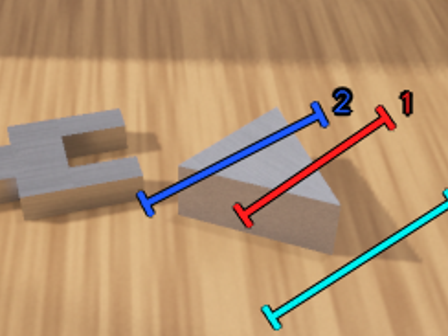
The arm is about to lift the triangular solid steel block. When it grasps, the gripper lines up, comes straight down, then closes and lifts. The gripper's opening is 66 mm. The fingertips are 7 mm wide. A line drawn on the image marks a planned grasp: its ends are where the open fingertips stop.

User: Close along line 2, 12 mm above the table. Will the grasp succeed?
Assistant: Yes
